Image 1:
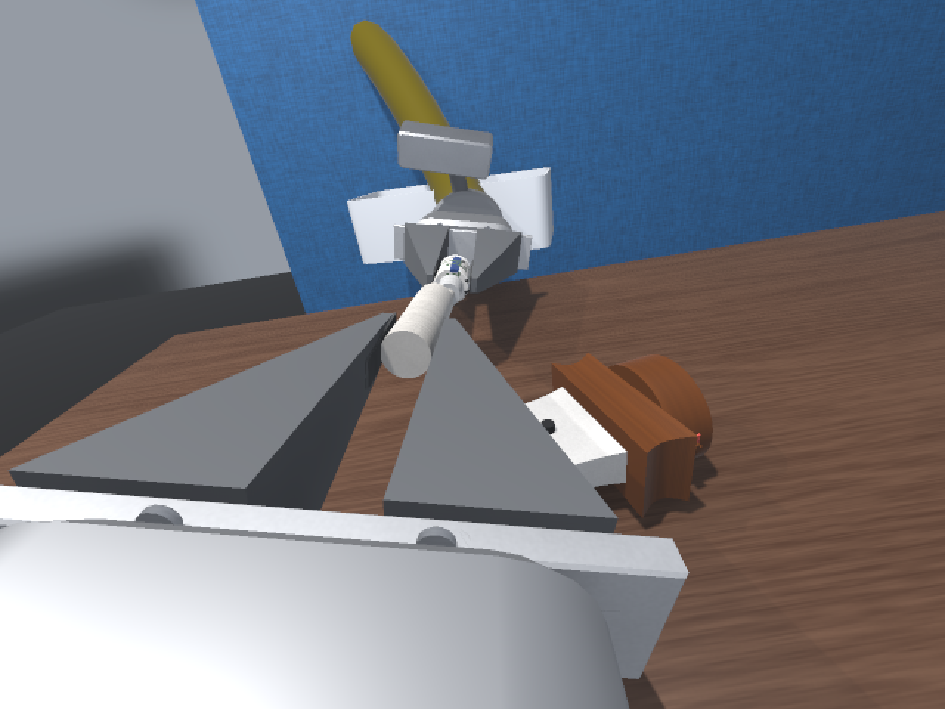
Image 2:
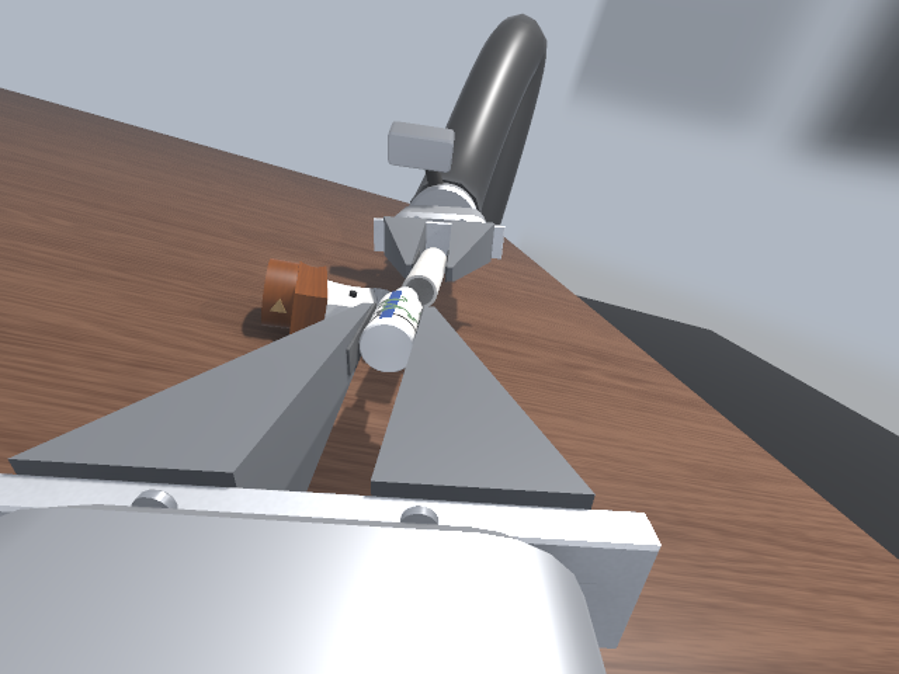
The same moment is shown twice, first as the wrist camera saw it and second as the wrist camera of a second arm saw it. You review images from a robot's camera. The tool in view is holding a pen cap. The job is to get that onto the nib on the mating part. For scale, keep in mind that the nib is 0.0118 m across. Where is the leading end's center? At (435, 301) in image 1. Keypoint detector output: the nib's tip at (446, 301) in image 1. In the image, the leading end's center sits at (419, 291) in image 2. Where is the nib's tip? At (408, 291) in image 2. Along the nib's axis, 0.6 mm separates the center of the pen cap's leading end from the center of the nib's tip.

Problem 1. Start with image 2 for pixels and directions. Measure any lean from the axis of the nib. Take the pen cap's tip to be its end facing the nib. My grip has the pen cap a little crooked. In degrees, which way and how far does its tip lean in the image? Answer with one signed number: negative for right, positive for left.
3°
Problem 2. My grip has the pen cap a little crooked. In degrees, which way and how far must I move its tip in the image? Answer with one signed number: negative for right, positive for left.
-3°
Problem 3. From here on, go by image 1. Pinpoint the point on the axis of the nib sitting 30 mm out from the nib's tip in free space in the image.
(439, 326)
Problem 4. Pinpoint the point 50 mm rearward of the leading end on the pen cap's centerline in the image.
(409, 348)
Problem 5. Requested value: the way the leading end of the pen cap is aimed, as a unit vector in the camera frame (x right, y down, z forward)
[0.08, -0.42, 0.90]
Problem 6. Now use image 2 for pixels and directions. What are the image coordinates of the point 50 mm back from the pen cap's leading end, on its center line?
(432, 264)
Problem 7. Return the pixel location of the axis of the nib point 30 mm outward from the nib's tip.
(415, 272)
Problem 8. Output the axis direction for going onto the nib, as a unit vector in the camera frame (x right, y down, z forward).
[-0.02, 0.43, -0.90]
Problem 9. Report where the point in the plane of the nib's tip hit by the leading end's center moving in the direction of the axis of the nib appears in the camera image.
(419, 292)
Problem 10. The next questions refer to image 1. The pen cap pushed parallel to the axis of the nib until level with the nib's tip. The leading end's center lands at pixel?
(435, 300)
